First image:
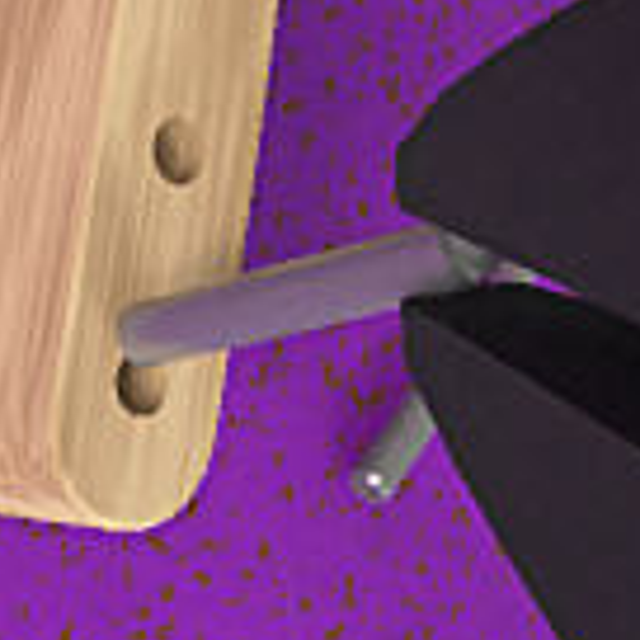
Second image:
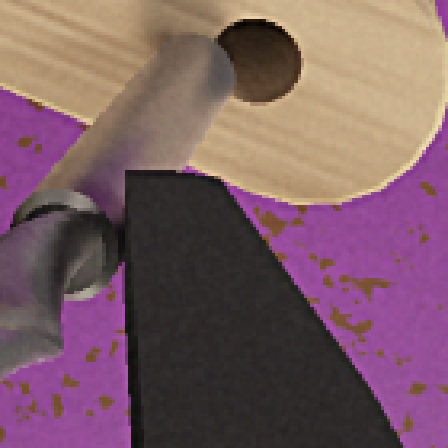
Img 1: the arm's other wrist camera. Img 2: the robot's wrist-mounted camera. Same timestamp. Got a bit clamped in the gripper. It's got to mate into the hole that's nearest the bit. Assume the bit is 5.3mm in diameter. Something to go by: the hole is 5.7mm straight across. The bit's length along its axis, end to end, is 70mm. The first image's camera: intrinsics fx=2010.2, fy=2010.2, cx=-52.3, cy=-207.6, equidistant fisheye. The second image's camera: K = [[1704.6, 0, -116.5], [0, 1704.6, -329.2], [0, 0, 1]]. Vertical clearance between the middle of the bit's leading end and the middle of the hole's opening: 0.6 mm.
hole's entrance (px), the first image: (142, 381)
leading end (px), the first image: (135, 337)
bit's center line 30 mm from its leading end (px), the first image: (450, 255)
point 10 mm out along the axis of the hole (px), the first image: (232, 385)
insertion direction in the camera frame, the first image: [-0.60, 0.19, 0.78]
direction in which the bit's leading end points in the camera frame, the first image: [-0.66, 0.36, 0.66]
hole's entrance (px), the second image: (255, 61)
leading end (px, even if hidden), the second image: (194, 72)
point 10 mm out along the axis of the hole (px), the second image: (257, 129)
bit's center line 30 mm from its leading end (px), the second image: (68, 237)
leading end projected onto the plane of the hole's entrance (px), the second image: (194, 69)
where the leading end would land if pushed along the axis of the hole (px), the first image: (130, 336)

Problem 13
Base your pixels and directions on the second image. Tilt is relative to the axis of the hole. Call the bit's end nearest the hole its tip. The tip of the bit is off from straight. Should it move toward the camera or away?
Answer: toward

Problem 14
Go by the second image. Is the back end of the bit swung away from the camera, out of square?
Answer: No

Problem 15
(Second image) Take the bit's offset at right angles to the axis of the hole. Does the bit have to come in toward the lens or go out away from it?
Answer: in

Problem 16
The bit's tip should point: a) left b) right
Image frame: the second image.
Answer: a

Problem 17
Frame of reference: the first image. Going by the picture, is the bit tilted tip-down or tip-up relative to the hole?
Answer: tip-down

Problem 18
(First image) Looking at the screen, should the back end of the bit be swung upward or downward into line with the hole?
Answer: downward

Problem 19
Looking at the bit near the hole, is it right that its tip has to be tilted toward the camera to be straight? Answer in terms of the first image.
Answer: No

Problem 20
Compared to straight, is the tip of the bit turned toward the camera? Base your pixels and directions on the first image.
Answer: Yes
